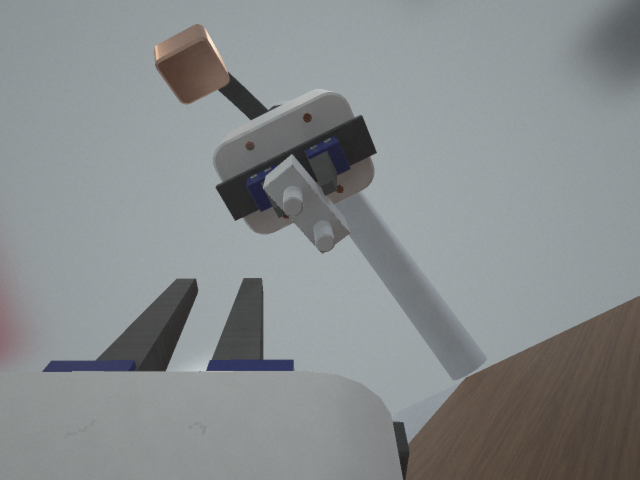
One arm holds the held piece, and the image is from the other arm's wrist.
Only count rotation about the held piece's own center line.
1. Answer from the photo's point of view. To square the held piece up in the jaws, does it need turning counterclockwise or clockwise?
Clockwise

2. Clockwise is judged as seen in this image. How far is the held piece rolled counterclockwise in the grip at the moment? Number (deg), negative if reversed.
14.2
